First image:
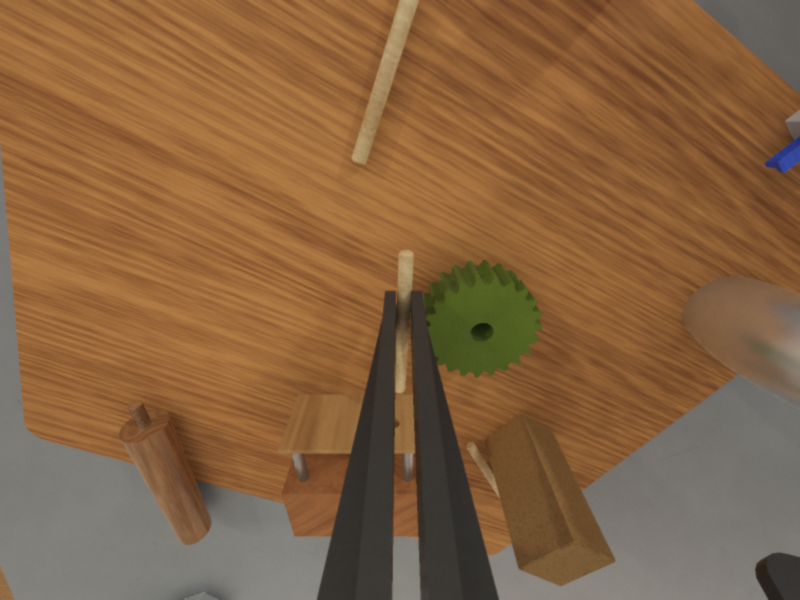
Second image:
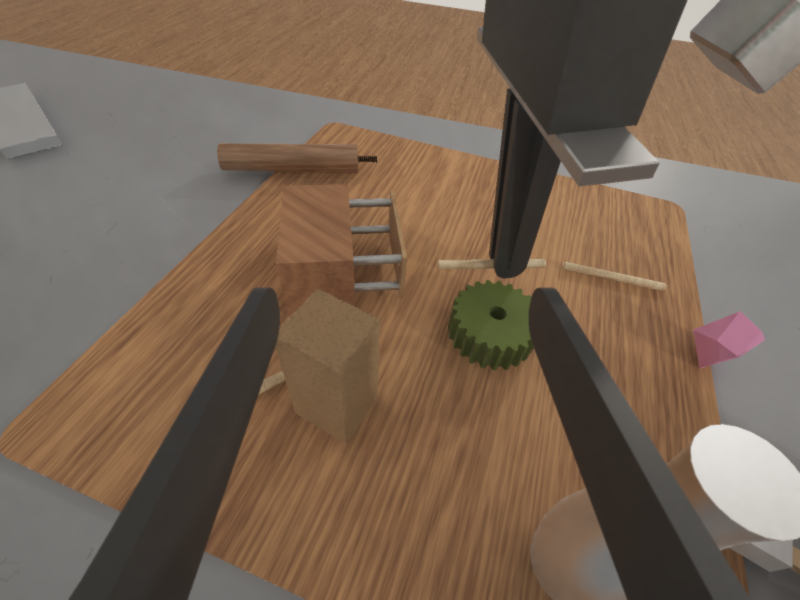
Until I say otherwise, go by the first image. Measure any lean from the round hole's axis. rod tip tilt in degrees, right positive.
-2
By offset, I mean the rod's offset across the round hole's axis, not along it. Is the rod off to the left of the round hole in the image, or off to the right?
It's off to the right.
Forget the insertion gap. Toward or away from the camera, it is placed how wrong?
Too far away from the camera
